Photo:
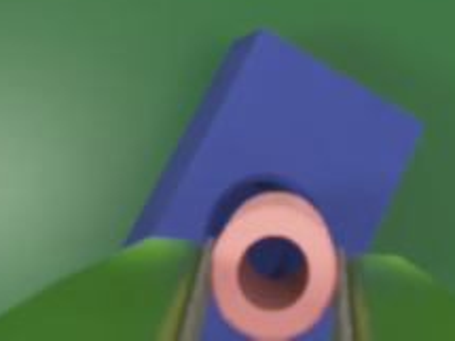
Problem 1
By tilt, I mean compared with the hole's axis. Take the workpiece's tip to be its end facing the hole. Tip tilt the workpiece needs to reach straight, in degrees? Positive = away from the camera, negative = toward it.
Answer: -17°
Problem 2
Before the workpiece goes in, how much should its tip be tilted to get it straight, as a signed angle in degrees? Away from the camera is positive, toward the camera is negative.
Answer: -17°
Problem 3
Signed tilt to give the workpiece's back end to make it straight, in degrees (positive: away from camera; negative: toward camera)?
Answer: +17°
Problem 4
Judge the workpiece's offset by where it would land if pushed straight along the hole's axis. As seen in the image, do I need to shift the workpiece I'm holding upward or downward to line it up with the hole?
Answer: upward
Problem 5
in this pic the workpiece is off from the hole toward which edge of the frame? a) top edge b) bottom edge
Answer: b
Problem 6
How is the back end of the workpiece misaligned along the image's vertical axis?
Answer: Tilted down
